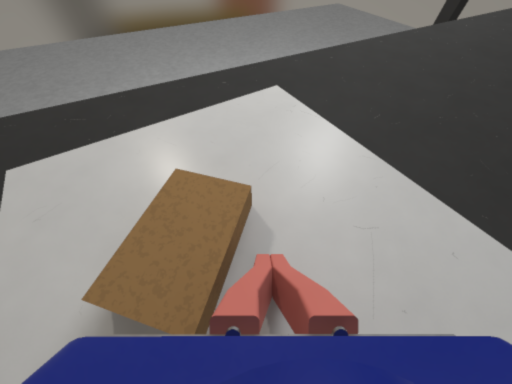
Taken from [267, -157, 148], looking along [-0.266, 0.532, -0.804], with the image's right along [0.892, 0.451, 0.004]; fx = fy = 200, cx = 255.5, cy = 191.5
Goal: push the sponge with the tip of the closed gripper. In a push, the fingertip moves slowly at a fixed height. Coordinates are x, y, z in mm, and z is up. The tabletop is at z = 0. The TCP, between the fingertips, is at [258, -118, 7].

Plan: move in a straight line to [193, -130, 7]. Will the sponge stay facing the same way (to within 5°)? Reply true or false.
true

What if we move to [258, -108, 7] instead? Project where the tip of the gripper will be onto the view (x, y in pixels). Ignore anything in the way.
[275, 256]
